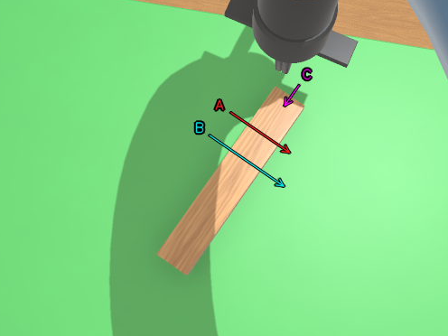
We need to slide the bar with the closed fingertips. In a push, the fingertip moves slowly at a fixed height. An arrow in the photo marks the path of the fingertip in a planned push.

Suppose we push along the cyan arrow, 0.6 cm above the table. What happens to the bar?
It slides, and turns clockwise by about 35° (seen from above).
